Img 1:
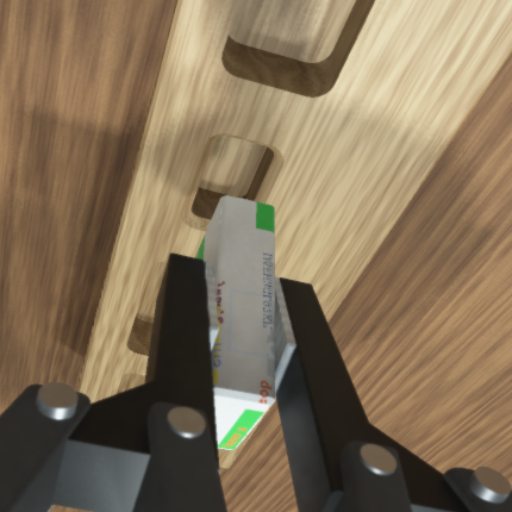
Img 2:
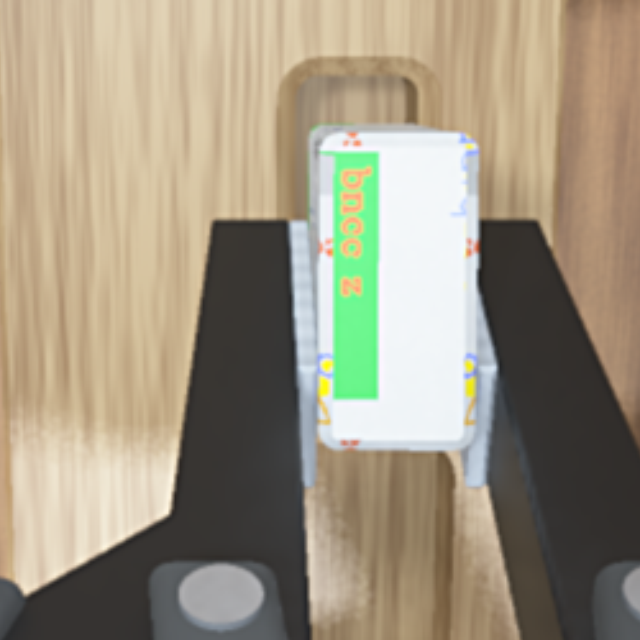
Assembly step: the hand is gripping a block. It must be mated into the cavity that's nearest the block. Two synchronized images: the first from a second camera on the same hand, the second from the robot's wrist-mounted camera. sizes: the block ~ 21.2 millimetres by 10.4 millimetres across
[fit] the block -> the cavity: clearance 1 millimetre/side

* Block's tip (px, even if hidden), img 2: [365, 239]
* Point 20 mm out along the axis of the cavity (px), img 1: [223, 258]
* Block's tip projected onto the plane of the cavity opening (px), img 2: [348, 212]

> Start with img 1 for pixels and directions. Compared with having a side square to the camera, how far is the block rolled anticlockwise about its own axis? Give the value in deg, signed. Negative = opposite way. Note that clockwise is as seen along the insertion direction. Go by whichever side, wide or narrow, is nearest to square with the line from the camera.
-15
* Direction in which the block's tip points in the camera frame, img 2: [0.02, -0.09, 1.00]
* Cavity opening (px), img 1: [230, 189]
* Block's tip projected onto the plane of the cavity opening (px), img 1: [237, 183]
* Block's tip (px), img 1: [232, 231]

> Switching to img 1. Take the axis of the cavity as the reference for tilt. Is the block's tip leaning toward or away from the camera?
It's leaning toward the camera.

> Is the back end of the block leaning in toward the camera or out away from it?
away
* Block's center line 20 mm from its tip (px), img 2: [379, 262]
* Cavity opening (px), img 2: [358, 192]

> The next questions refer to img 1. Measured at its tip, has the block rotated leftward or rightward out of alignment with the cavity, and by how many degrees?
Leftward, 2°

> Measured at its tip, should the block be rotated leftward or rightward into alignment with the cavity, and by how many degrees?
Rightward, 2°
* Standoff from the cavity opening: 0.0143 m

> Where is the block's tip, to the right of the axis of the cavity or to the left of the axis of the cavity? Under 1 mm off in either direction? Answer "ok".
Right

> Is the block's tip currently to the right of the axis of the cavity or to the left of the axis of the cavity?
Right
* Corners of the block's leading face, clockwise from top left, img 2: [318, 133], [413, 133], [411, 345], [317, 344]
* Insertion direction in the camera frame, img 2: [-0.04, -0.19, 0.98]
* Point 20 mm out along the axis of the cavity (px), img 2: [383, 229]
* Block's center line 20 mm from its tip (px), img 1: [229, 318]

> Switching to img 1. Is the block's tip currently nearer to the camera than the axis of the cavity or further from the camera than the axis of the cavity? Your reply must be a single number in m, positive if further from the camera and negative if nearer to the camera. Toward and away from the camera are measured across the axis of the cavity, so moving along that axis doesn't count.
-0.0018

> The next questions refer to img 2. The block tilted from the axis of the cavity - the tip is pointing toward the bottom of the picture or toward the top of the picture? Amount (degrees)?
6° down
